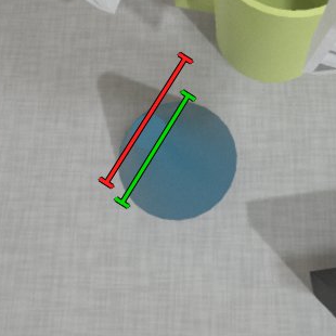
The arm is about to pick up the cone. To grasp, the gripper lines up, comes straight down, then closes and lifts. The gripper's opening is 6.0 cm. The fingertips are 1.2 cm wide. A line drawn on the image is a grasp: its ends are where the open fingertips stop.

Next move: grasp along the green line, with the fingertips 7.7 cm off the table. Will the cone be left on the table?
No.
